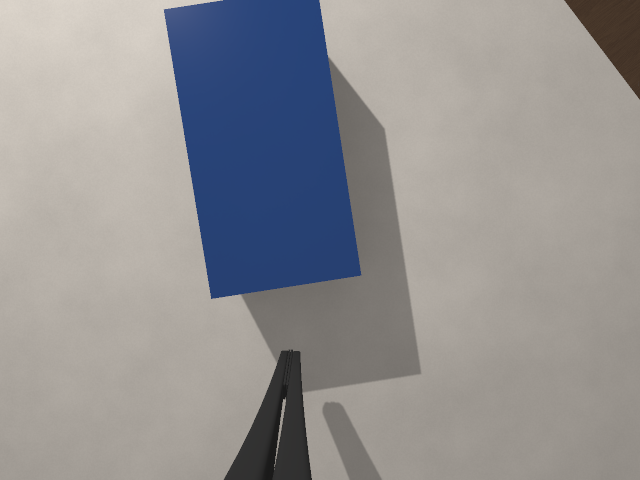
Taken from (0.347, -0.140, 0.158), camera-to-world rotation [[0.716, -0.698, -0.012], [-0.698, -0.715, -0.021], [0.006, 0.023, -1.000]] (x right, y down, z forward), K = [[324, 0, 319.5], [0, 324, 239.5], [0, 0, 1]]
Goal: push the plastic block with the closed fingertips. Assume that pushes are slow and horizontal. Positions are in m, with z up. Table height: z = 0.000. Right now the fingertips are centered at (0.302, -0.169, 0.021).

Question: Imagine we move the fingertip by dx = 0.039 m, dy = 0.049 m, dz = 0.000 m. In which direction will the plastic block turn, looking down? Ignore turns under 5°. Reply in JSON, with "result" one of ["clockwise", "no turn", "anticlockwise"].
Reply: {"result": "no turn"}
